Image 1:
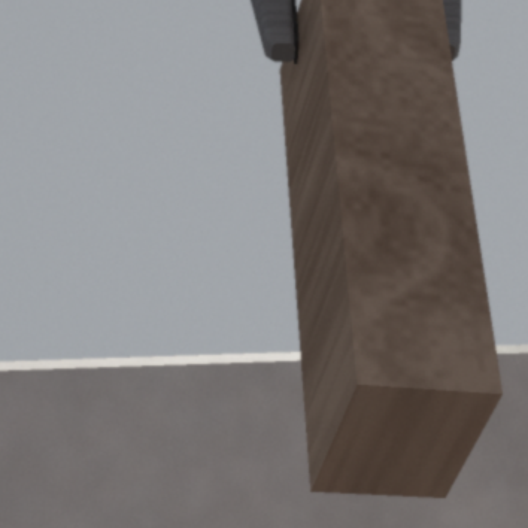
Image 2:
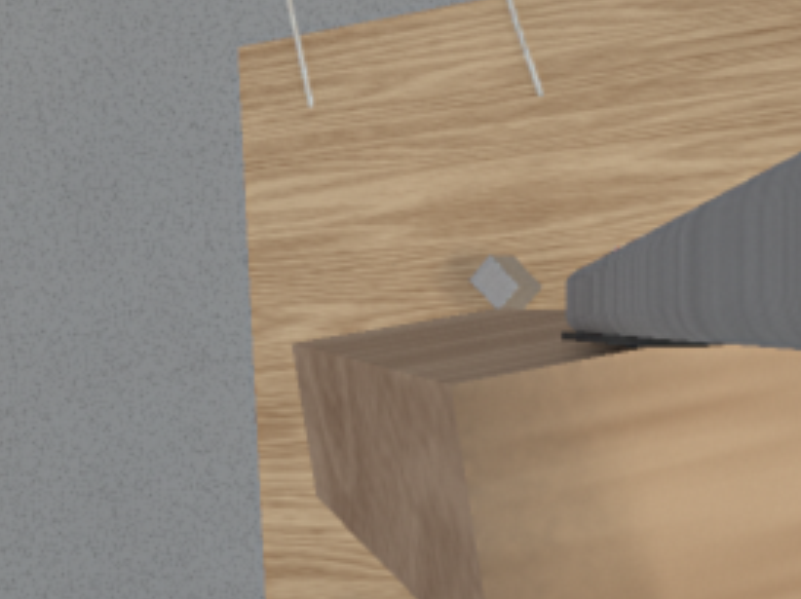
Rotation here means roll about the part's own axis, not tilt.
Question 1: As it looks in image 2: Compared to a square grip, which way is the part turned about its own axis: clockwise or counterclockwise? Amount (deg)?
9 deg counterclockwise
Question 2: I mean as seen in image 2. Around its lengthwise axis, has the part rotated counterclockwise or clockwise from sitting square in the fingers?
Counterclockwise
